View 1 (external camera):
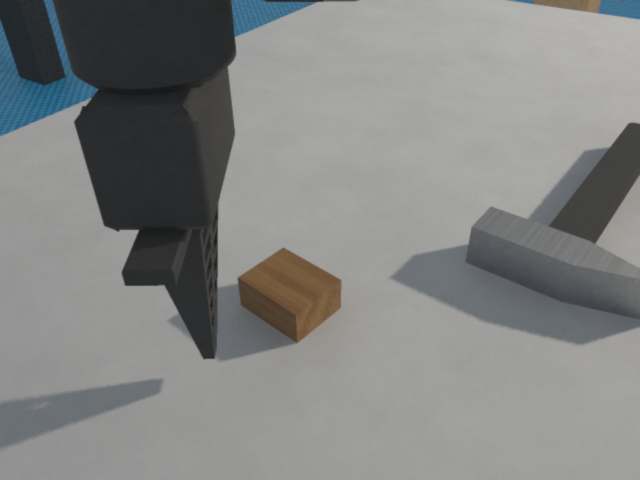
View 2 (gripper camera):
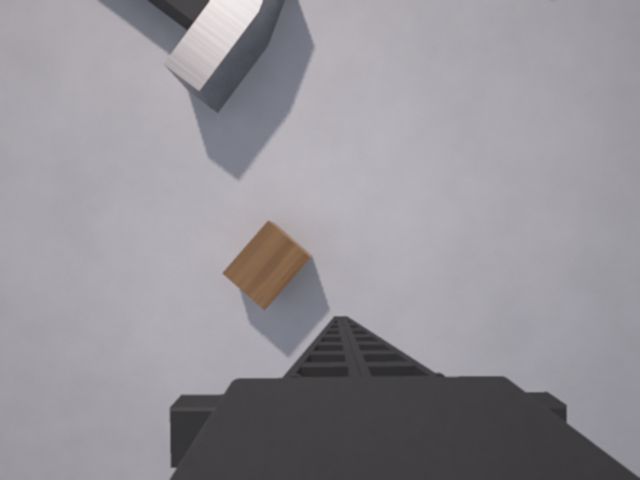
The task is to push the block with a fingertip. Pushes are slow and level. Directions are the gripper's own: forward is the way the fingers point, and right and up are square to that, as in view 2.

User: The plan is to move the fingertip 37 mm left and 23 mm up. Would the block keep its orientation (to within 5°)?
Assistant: No

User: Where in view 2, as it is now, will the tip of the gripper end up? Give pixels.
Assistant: [276, 281]

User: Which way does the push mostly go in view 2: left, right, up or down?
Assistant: left

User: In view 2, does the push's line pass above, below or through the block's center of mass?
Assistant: Below it

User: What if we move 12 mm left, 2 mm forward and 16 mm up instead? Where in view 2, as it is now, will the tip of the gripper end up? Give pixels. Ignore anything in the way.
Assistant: [319, 291]
